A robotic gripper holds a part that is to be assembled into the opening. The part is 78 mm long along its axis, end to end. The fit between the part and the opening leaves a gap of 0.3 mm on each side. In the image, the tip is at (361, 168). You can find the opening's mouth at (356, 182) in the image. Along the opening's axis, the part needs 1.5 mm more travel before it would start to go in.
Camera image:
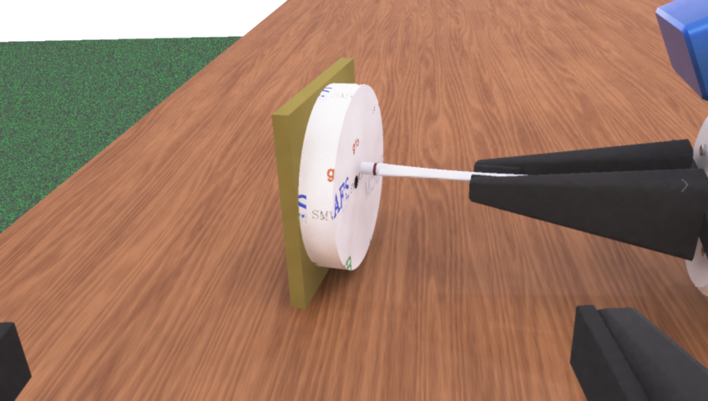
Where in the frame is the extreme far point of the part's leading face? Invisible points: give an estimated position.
(363, 168)
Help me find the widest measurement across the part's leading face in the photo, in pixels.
12
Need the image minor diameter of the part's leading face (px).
3
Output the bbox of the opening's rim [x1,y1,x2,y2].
[354, 175, 358, 189]
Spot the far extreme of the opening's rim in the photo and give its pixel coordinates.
(357, 182)
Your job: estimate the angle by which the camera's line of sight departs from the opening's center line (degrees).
75
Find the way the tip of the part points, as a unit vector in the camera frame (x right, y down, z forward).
[-0.96, -0.09, 0.28]
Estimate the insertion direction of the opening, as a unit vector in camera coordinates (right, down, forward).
[-0.96, -0.09, 0.28]
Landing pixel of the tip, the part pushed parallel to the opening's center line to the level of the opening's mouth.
(358, 168)
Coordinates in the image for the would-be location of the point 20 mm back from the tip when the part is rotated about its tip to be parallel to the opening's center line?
(403, 171)
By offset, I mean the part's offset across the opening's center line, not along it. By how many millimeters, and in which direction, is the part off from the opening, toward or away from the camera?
2.7 mm away from the camera
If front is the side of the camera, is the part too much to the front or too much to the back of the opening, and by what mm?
Too much to the back, 2.7 mm.
